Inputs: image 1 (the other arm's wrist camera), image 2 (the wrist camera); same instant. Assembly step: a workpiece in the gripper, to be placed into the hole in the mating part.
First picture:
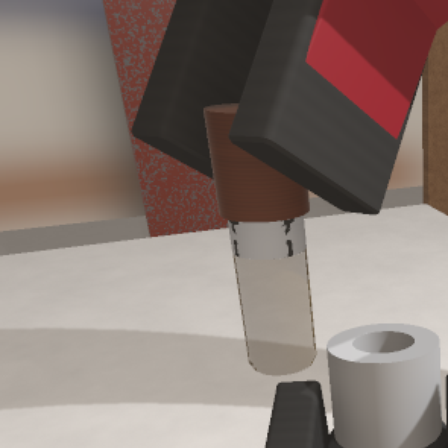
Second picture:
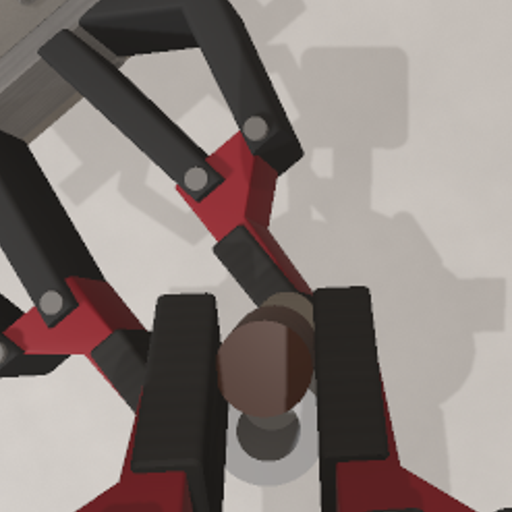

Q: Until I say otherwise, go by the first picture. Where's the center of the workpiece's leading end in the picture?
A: [283, 361]

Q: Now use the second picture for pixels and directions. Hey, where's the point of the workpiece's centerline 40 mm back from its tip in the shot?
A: [263, 369]

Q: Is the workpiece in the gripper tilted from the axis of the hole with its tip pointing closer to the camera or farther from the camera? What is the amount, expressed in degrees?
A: farther, 3 deg

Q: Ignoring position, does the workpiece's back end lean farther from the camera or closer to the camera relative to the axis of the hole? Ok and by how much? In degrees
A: closer, 3 deg

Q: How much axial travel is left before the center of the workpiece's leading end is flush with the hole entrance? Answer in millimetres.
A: 2.2 mm

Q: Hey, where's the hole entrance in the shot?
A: [268, 430]

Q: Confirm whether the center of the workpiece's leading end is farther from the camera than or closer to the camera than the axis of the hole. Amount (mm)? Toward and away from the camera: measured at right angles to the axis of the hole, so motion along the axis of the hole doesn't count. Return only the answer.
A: closer, 20.9 mm

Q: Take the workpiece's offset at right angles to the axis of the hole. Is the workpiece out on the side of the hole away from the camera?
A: No

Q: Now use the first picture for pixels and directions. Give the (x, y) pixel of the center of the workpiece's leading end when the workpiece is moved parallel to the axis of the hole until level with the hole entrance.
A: [284, 373]

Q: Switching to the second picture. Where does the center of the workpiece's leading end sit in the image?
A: [287, 321]

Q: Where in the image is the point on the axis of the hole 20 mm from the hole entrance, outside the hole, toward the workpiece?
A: [263, 471]

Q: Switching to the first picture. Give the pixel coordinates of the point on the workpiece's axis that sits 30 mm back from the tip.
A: [261, 180]

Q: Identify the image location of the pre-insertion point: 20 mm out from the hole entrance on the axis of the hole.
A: [377, 236]

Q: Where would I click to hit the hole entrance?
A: [383, 341]

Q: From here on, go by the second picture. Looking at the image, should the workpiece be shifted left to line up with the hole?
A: Yes

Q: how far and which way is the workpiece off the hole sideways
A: 1.4 mm right

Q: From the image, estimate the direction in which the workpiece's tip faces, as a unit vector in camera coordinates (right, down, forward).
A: [-0.01, -0.06, 1.00]

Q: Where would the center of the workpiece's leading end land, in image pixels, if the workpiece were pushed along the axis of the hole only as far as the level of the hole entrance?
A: [287, 319]

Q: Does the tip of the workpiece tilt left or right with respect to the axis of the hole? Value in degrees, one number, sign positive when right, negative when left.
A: 4
